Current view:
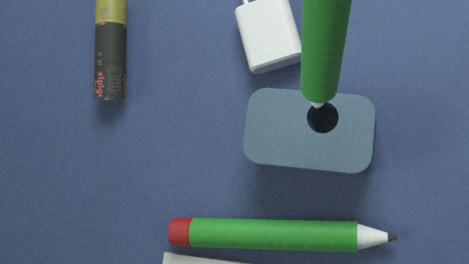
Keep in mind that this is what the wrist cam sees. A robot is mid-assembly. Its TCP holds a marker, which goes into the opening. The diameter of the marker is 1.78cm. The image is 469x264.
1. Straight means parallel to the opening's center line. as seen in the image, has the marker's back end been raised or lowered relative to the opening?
it's been raised.
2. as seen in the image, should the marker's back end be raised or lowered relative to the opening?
it should be lowered.
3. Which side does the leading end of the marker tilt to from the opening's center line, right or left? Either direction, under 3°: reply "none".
left
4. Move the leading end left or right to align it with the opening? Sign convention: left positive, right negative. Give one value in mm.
1
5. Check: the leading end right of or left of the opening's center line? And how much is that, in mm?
1 mm right
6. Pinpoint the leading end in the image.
[316, 108]
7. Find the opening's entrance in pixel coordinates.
[322, 117]
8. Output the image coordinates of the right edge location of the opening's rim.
[338, 117]
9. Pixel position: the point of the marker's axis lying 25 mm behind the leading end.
[319, 85]
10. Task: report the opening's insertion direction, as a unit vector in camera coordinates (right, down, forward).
[0.17, 0.17, 0.97]
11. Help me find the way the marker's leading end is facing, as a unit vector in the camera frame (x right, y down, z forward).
[0.00, 0.46, 0.89]
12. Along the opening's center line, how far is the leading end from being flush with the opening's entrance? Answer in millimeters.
Hard to tell from nearly end-on: probably 14 to 45 mm. A look from the side would help.
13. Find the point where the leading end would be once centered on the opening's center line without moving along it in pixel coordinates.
[315, 109]
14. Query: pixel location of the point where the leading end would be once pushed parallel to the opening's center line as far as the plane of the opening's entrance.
[324, 115]
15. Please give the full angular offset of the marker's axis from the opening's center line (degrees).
20
